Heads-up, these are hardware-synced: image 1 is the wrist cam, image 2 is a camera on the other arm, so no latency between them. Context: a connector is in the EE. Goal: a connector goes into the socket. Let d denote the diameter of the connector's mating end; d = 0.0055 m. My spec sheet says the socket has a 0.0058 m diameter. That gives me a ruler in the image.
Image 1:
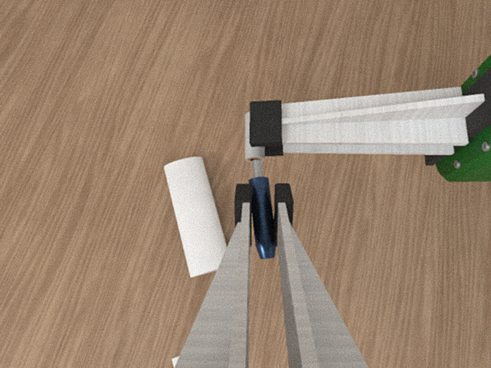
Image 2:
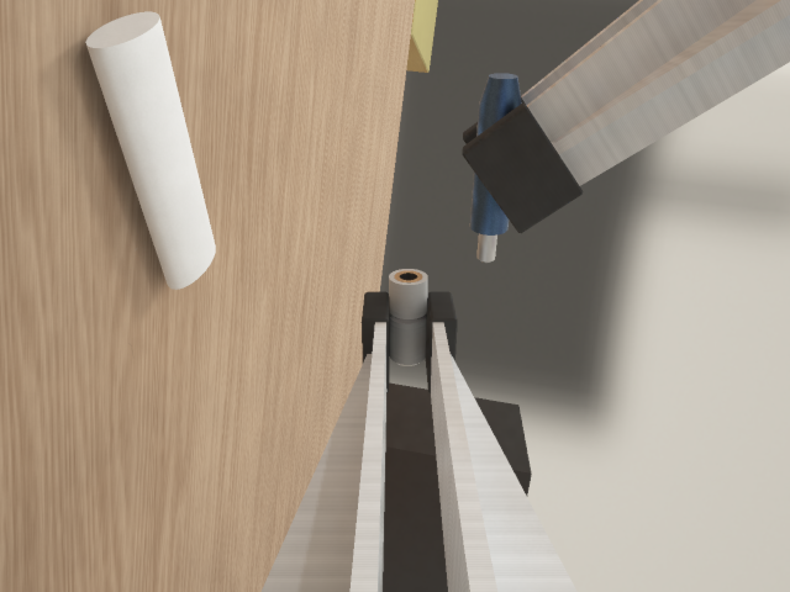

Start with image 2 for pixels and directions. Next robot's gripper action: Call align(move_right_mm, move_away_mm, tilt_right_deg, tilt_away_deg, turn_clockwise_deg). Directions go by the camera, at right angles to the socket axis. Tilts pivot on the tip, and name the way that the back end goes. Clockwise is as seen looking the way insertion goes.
align(-23.5, 1.1, 0, 6, 0)
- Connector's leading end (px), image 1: [256, 160]
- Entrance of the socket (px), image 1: [254, 159]
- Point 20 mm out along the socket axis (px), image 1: [255, 191]
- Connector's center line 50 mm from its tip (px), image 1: [266, 252]
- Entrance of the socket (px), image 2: [408, 276]
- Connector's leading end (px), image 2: [485, 259]
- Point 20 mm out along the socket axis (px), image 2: [409, 215]
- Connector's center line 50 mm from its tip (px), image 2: [502, 88]
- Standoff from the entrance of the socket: 7.1 mm
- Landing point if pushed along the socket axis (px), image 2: [484, 281]
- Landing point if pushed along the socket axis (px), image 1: [256, 147]
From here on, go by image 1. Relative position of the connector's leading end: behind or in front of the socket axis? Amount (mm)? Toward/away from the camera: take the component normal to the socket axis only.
In front, 23.5 mm
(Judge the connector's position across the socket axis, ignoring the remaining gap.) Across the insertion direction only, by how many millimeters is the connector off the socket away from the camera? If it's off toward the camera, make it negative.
-23.5 mm
